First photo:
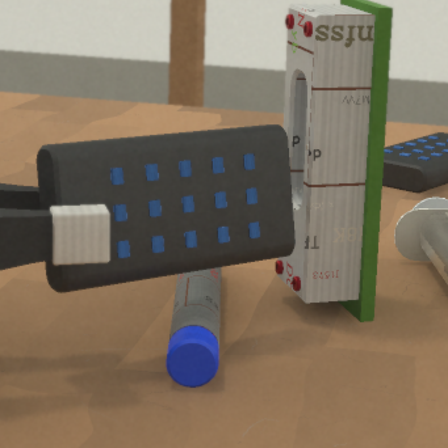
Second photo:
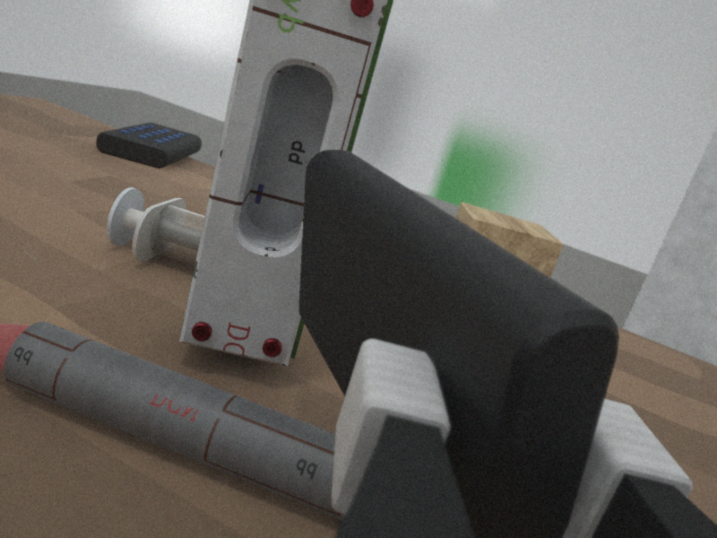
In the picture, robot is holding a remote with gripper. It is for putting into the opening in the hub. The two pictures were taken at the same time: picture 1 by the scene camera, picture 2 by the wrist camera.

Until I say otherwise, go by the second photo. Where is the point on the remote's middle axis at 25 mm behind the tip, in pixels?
(363,282)

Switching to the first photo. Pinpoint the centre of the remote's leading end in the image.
(281,190)

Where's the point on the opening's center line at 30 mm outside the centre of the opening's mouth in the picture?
(212,142)

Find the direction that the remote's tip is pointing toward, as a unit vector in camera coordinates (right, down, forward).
[0.80, -0.10, 0.59]

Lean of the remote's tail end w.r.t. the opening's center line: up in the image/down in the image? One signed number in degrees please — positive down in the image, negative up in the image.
4

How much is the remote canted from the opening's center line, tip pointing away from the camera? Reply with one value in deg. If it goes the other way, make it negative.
17

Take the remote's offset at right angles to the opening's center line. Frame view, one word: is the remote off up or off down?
down

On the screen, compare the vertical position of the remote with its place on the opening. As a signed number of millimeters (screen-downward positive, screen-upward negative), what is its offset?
+17.0 mm

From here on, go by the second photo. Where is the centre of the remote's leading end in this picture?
(328,241)

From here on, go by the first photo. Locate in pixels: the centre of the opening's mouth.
(296,139)

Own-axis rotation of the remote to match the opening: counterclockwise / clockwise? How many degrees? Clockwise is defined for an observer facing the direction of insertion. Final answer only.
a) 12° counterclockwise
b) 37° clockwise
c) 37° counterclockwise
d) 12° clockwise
d

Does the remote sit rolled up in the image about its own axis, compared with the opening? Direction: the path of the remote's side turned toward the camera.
yes

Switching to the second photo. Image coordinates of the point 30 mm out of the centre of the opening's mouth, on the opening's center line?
(273,186)

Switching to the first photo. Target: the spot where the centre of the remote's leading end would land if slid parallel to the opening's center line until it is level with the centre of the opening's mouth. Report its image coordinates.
(309,189)

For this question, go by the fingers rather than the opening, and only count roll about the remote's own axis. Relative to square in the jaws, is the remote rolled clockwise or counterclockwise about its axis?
counterclockwise

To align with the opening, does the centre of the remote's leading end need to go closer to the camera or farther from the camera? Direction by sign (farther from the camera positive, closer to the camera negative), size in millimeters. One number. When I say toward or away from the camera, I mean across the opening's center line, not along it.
11.2

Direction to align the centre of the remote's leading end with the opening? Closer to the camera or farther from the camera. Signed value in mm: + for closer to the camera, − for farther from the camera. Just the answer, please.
-11.2

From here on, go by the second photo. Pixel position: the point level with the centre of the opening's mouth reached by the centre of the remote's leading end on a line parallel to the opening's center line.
(328,230)

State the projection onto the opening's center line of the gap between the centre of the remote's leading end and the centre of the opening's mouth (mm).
9.7

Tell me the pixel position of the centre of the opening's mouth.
(284,163)

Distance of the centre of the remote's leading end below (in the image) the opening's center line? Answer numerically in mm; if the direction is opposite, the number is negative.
17.4

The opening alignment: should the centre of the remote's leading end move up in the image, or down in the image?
up

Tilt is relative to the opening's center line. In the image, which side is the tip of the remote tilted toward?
Left

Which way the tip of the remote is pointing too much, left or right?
It points too much to the left.
